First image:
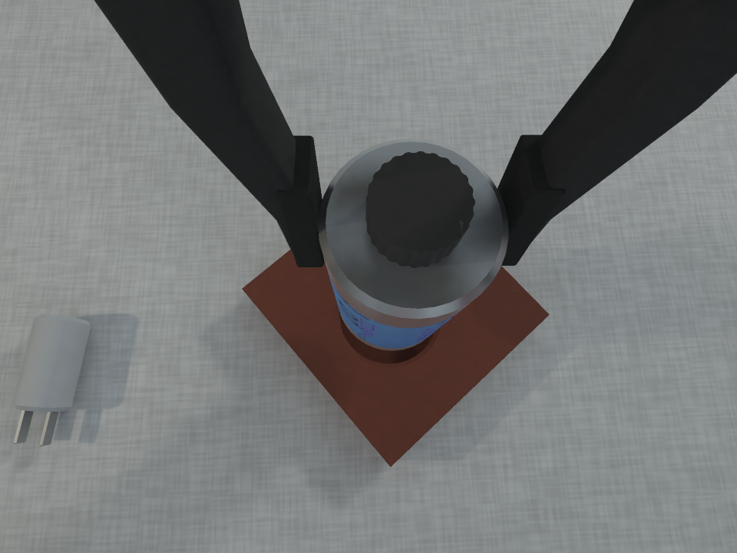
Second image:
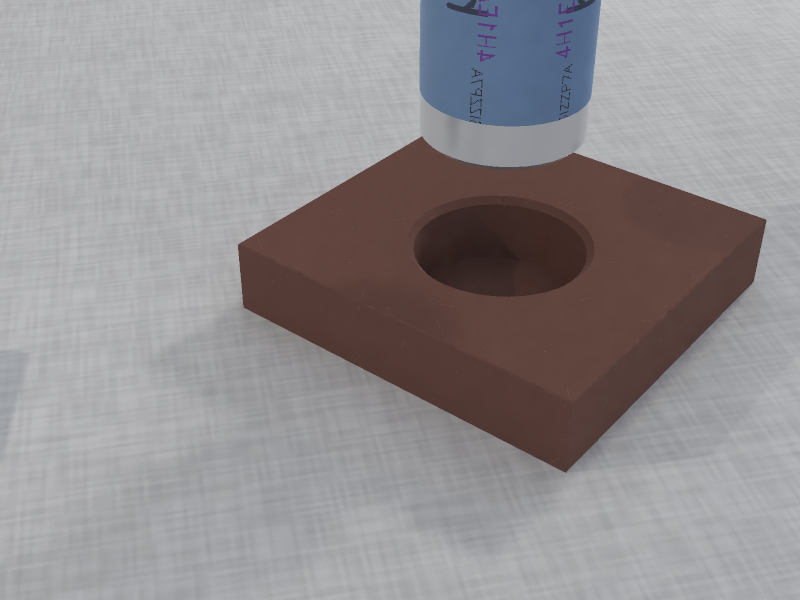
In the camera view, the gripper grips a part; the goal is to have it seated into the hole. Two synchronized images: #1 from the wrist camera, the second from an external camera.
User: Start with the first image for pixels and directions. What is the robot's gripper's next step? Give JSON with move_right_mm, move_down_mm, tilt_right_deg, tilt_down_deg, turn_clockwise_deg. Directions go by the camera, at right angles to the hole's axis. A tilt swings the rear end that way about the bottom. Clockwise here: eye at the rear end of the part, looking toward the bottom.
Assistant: {"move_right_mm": 0.9, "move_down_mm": 1.0, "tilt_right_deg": 0, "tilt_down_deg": 0, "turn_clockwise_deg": 0}
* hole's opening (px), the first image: (388,313)
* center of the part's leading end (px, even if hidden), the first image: (391,297)
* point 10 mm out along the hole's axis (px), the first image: (389,309)
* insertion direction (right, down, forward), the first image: [-0.01, 0.24, 0.97]
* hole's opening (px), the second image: (500,242)
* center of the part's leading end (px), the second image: (502,133)
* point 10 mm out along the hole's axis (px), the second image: (501,213)
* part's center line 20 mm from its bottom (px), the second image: (506,65)
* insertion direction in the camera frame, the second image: [0.00, 0.82, 0.57]
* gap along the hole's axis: 35.1 mm
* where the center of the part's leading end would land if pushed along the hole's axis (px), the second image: (496,241)
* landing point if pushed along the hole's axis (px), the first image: (386,311)
